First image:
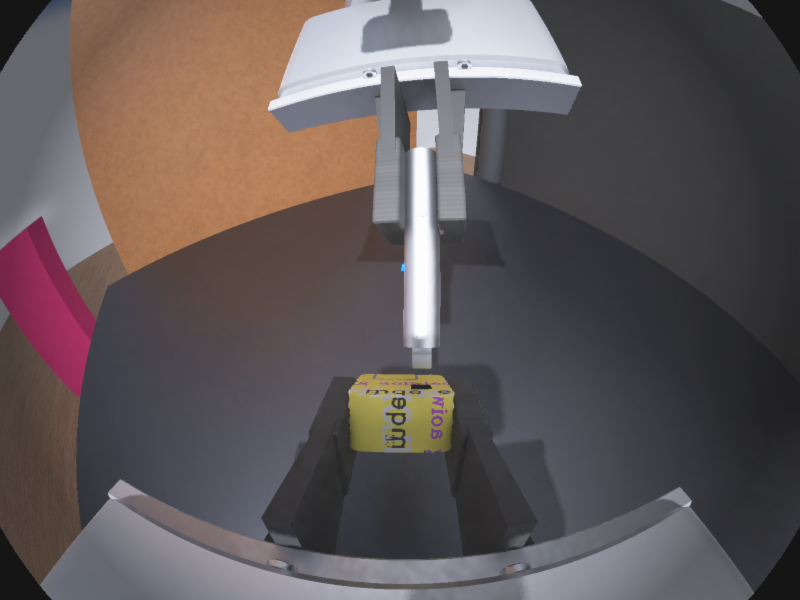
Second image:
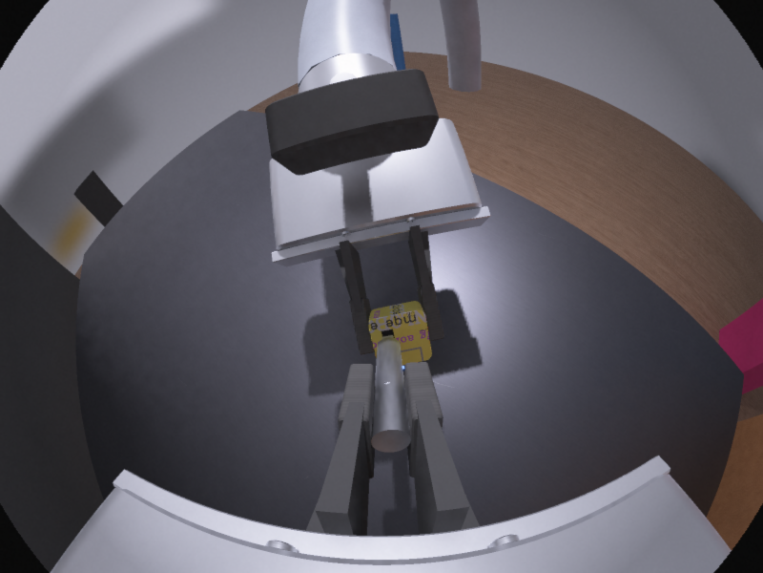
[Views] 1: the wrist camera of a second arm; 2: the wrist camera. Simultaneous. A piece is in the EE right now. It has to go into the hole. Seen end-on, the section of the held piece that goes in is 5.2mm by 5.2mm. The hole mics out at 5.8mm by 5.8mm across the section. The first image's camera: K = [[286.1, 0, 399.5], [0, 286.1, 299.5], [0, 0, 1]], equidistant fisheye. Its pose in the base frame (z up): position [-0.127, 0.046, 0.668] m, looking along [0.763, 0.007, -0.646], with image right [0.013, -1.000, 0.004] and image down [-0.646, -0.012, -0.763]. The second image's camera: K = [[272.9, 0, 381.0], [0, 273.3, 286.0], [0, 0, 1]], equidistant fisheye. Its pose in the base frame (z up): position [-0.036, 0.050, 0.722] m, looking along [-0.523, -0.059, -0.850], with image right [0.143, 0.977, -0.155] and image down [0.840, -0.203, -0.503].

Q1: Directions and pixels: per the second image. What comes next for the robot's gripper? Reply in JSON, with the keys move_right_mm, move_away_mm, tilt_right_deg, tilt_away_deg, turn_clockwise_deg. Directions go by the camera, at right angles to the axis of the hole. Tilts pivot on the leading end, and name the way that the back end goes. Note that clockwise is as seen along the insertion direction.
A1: {"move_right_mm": -0.1, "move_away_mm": -0.3, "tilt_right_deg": 0, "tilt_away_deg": 0, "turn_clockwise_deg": 0}
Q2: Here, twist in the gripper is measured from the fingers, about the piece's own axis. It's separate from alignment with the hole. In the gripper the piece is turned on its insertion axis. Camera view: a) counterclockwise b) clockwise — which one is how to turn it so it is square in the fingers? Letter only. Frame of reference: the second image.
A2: b
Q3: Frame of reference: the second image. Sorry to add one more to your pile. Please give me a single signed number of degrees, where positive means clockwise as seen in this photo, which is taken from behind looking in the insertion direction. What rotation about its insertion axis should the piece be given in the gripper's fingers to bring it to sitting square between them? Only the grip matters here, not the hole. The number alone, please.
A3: 10
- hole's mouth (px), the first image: (421, 386)
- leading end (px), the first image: (421, 367)
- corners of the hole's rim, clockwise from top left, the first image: (410, 384), (430, 384), (432, 389), (411, 389)
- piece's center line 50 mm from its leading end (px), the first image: (421, 196)
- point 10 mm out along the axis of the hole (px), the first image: (421, 352)
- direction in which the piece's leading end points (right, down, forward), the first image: [-0.01, 1.00, -0.06]
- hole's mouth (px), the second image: (388, 335)
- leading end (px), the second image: (388, 340)
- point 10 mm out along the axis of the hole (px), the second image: (388, 344)
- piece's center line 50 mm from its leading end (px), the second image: (390, 407)
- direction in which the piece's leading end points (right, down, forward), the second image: [0.01, -0.22, 0.98]
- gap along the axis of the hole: 6 mm
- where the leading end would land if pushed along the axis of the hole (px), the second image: (388, 336)
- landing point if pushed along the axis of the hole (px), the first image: (420, 386)
